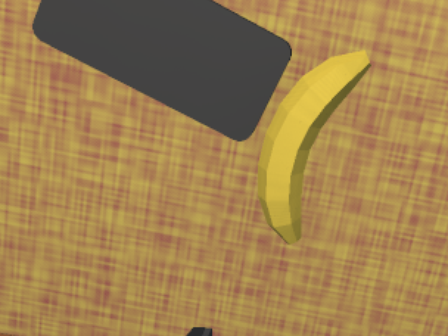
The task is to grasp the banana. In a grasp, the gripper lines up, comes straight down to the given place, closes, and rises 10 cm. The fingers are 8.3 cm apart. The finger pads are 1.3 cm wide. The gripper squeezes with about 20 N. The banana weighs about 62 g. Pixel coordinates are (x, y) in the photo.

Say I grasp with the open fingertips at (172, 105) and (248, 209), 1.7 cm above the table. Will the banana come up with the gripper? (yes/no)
no
